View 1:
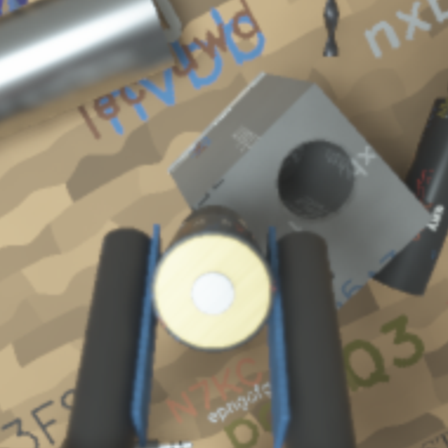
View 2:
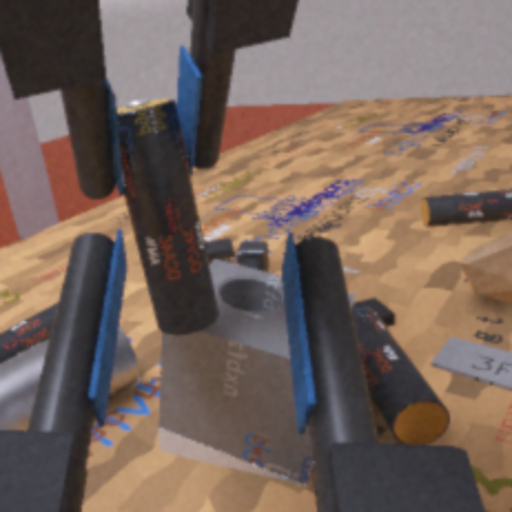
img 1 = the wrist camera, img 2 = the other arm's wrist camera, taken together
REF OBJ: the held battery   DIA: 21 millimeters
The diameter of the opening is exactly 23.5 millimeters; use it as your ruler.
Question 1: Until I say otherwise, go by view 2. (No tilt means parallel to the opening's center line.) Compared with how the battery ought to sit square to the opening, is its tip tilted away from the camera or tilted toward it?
Toward it
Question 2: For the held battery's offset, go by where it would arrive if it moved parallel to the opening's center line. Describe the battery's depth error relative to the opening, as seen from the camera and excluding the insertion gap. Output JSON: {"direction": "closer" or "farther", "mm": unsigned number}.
{"direction": "closer", "mm": 28}
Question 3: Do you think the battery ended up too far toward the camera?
Yes
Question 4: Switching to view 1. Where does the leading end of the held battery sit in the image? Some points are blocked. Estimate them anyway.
(213, 241)
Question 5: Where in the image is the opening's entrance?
(317, 181)
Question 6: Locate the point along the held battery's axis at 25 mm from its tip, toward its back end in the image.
(213, 254)
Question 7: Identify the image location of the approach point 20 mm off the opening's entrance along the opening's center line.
(344, 198)
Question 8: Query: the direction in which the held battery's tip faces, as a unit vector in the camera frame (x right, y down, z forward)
[0.04, -0.11, 0.99]
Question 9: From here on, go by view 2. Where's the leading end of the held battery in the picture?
(188, 319)
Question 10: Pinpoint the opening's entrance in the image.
(250, 292)
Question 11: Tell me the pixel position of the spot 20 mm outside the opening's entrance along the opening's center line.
(256, 245)
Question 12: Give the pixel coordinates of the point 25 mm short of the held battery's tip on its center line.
(172, 249)
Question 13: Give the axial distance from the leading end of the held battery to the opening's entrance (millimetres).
5
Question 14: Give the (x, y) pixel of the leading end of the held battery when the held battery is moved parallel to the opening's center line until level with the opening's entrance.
(187, 330)
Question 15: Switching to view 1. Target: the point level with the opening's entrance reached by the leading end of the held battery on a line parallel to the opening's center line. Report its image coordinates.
(210, 236)
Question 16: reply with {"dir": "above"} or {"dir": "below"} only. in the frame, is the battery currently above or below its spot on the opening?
{"dir": "below"}
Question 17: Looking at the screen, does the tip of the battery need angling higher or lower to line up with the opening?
Higher
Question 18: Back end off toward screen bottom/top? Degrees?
Toward screen top, 12°
